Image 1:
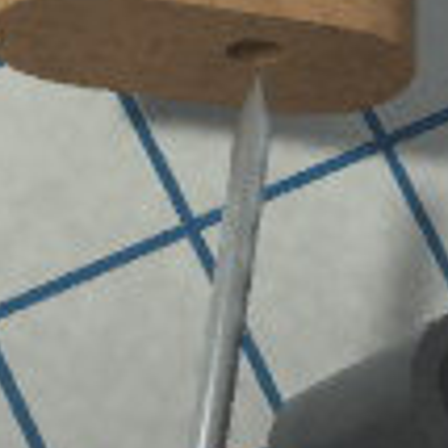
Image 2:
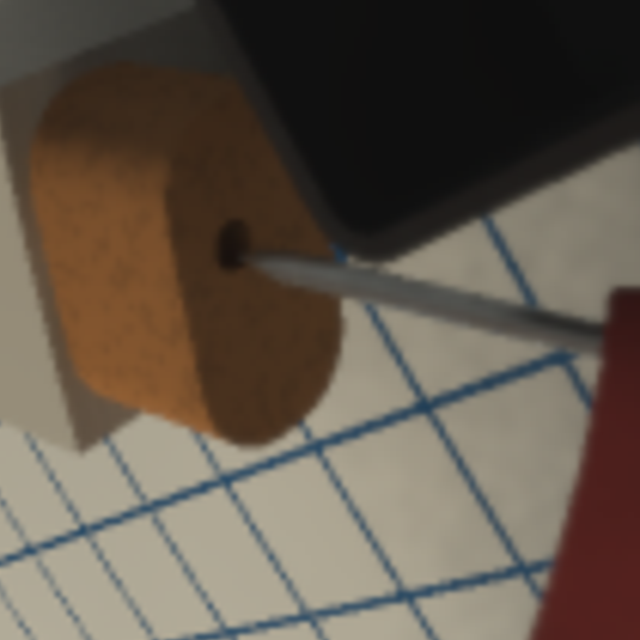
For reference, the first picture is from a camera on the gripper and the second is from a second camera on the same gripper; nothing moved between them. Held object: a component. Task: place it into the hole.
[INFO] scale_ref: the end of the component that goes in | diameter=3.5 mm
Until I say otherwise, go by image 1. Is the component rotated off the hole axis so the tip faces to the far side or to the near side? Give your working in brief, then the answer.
If it were straight, the component would be seen about 68° from end-on
It's seen about 73° from end-on
Its back end leans 73 - 68 = 5° to the far side, so its tip points to the near side
Answer: Near side

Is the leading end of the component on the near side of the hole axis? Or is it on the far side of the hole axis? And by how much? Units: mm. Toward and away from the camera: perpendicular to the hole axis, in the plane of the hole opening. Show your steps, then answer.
Image 1: tip at (260, 74), hole at (255, 52)
Image 2: tip at (242, 255), hole at (234, 245)
Let g be the gap along the axis, d the offset away from image 1's camera, and s the offset to the right in image 1
s ≈ 0.5 mm
In image 1 it looks 2.1 mm out along the axis: 0.92 g + 0.39 d = 2.1
In image 2 it looks 0.8 mm across the axis (down is positive): -0.74 d - 0.67 s = 0.8
Solving: g = 2.9 mm, d = -1.5 mm
Answer: 1.5 mm to the near side

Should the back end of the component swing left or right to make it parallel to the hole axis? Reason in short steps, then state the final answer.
Tip at (260, 74)
30 mm back along its center line: (214, 395)
If it were straight, that would be at (245, 395)
The difference has a component of 30.5 px left
At about 11.25 px/mm, that's 30.5 / 11.25 = 2.7 mm
Its back end leans asin(2.7 / 30) = 5° that way, so its tip points right
Answer: Right
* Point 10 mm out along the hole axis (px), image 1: (252, 152)
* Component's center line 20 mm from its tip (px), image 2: (403, 293)
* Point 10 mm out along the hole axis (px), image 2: (302, 262)
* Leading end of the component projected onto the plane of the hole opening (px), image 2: (223, 250)
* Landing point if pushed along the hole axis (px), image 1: (261, 46)
